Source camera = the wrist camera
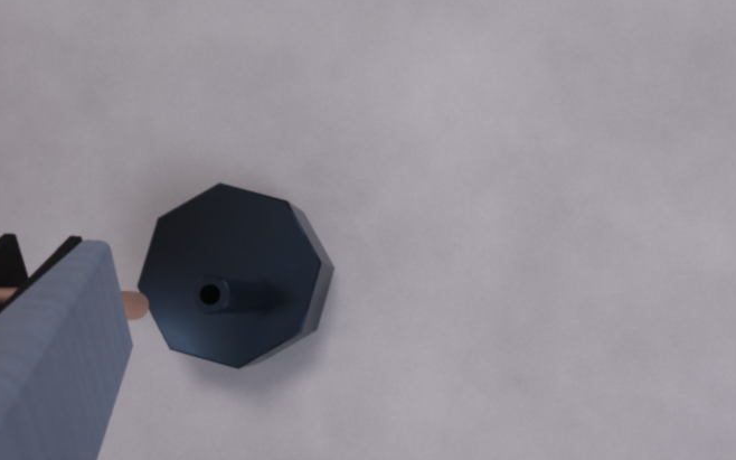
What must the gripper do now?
Tilt the grasped round peg's back end 7° away from the camera, pivoting on its tip. Move the grasped round peg 3 mm up in the image and 4 mm away from the camera. Then slide it straight in.
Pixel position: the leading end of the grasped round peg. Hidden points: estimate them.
[134, 305]
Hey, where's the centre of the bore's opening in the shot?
[209, 294]
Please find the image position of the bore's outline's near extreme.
[220, 294]
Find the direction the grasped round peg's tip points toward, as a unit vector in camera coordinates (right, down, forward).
[-0.08, 0.08, 0.99]
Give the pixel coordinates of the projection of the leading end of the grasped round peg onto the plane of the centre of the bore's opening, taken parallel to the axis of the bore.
[225, 306]
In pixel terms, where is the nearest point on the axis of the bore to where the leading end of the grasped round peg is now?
[112, 288]
